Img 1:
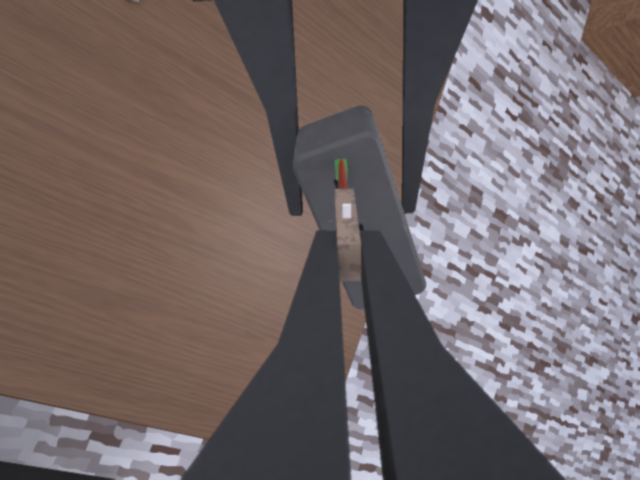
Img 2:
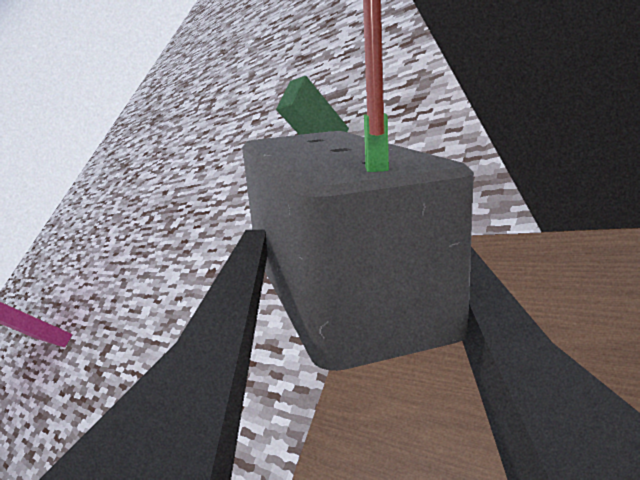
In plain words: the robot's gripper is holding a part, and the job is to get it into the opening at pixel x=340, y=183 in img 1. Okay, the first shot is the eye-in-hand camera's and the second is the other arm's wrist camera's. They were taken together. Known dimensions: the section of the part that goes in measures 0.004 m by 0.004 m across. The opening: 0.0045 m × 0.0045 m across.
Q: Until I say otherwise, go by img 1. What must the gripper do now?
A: Turn the part 18° anticlockwise, as seen from its rear end. Shift the part 0.8 mm to the left and 7.7 mm further from the camera. Then slide it straight in.
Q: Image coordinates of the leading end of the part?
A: (340, 164)
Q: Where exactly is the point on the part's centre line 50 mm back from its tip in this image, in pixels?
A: (347, 234)
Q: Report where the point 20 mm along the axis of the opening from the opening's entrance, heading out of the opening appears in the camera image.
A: (342, 208)
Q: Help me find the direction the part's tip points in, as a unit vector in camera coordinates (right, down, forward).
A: [0.01, -0.52, 0.85]
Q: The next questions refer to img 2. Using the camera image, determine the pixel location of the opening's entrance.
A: (375, 162)
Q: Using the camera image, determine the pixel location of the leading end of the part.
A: (377, 169)
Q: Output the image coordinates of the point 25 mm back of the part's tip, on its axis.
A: (372, 19)
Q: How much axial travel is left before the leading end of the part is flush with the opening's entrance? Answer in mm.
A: 0.1 mm
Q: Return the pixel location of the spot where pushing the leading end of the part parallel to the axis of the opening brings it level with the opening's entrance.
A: (377, 170)
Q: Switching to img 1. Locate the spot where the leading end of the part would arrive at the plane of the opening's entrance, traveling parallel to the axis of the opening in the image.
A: (340, 163)
